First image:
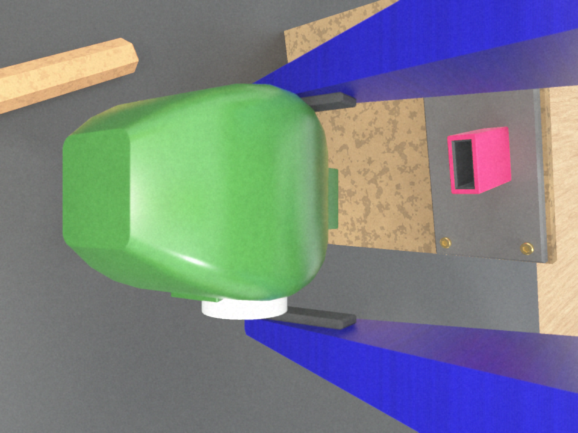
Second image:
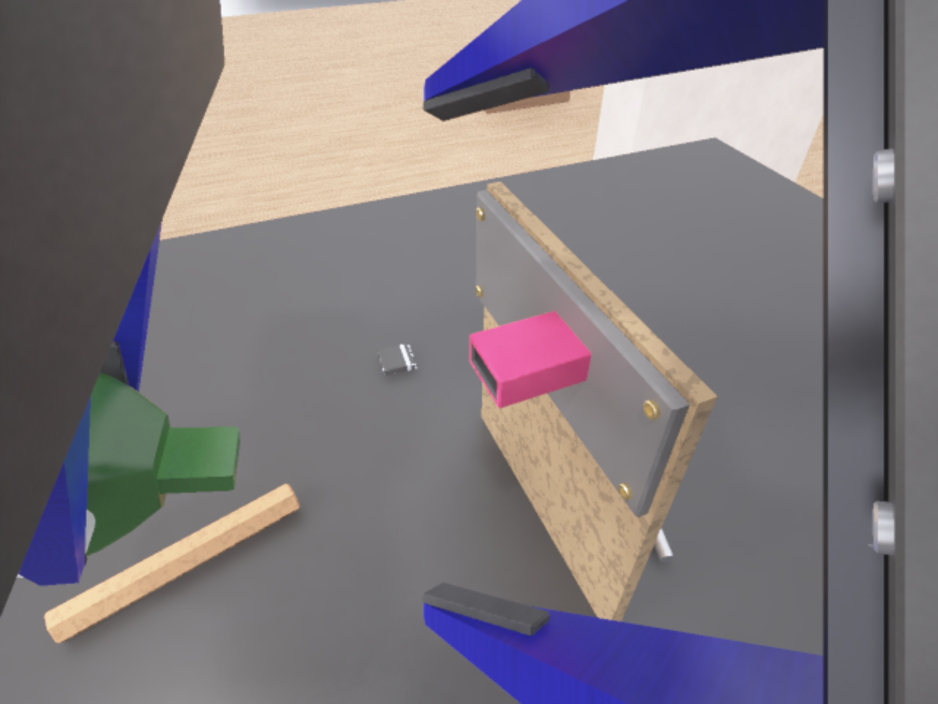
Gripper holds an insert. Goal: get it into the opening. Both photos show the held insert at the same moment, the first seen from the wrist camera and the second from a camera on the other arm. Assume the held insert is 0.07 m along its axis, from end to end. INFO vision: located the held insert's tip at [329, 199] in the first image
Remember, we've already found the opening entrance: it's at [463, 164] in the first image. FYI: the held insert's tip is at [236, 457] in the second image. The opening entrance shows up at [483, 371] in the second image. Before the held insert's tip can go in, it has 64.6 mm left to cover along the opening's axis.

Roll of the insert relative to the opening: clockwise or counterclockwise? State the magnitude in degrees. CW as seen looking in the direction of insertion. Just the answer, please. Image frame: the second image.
0°
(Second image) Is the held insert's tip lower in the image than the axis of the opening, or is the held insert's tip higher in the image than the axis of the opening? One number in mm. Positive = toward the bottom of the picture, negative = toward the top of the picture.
2.8
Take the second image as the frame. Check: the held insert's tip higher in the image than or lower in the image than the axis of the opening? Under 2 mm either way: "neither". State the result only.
Lower
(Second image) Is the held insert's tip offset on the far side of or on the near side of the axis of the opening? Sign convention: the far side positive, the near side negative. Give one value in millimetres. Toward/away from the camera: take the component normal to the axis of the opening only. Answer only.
3.9
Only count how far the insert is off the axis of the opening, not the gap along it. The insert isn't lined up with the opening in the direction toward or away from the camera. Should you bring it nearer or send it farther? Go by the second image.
Nearer
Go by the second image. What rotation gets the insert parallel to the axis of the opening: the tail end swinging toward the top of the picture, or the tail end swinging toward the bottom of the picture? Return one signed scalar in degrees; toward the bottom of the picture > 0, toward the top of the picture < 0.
16
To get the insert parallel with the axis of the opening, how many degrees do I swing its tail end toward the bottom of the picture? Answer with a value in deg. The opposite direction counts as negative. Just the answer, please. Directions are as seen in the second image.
16
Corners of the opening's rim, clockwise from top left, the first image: [453, 142], [469, 141], [472, 187], [456, 187]
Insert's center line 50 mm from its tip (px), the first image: [190, 193]
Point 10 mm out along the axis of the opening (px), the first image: [448, 169]
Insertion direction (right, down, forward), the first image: [0.70, -0.20, 0.69]
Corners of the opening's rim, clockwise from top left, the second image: [472, 345], [496, 382], [495, 398], [472, 360]
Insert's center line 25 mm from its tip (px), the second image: [119, 461]
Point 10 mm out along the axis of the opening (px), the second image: [448, 381]
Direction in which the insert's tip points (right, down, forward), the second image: [0.96, 0.02, 0.27]
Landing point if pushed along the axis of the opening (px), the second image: [482, 382]
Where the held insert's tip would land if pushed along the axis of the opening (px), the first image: [449, 163]
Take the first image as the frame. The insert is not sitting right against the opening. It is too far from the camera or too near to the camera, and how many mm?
Too far from the camera, by 4.5 mm.
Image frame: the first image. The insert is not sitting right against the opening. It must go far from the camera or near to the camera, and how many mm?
Near to the camera, by 4.5 mm.
